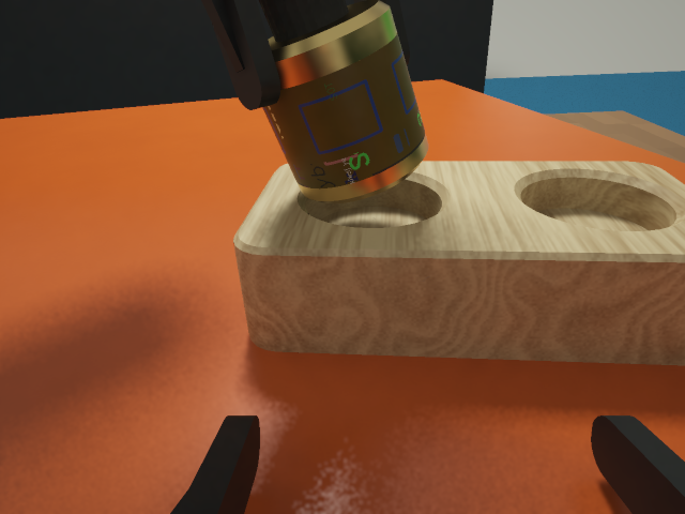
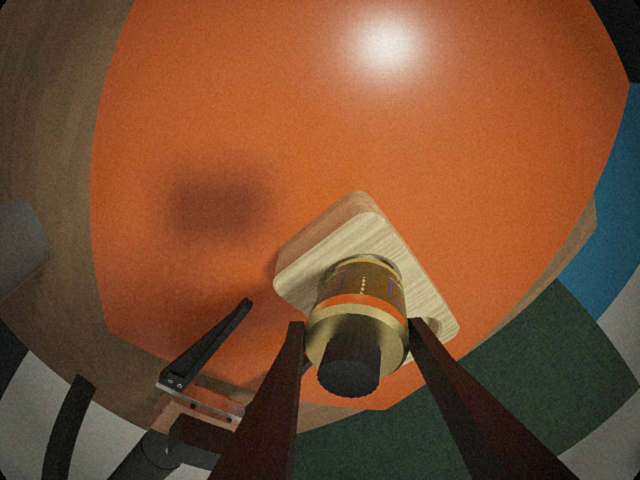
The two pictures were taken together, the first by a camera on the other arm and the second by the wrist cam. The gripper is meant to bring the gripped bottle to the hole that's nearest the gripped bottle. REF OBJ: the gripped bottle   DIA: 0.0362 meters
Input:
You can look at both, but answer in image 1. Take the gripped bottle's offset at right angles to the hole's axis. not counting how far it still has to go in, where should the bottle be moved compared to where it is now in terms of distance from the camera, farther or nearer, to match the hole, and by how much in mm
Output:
nearer, 2.2 mm

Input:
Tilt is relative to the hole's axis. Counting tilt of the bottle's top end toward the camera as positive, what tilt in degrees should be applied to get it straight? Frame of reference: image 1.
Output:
-4.1°

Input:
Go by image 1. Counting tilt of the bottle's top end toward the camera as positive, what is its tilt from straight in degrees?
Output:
4.1°

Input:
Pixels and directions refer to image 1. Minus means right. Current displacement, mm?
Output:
2.1 mm

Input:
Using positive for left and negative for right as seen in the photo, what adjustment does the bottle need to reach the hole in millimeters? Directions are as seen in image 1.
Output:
-2.1 mm

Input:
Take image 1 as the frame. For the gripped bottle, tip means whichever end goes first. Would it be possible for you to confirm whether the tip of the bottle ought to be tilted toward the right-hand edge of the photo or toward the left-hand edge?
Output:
It ought to be tilted toward the left-hand edge.
